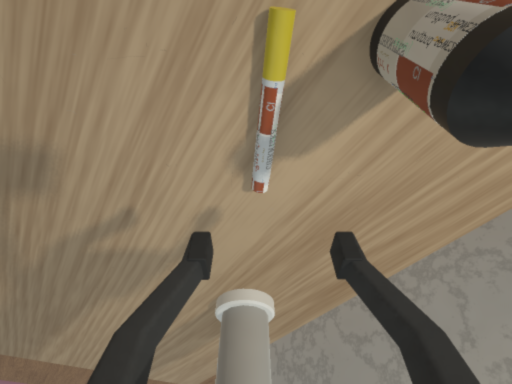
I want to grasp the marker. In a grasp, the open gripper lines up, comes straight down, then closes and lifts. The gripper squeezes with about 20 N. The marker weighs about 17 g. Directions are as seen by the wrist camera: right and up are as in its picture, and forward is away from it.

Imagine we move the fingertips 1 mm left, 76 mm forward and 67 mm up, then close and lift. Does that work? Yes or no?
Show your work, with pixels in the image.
Open fingertips: (225, 145) and (304, 145)
Their height above the table: 5 mm
Way in: clear.
The fingers overlap it by 11 mm from their tips.
Width at the pads: 16 mm
Once gripped, the pads press on it head-on.
Weight: about 17 g
Center of mass: (268, 117), 27 mm horizontally from the middle of where it's gripped
The pads can hold that.
Answer: Yes
